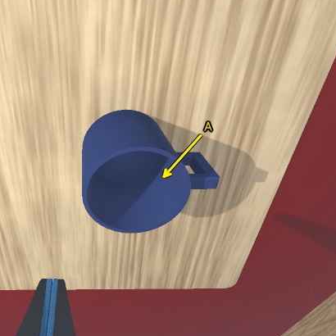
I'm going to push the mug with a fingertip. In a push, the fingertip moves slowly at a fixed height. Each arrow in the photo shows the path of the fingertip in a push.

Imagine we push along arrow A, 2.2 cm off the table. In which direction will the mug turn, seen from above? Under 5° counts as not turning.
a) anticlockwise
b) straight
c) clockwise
c
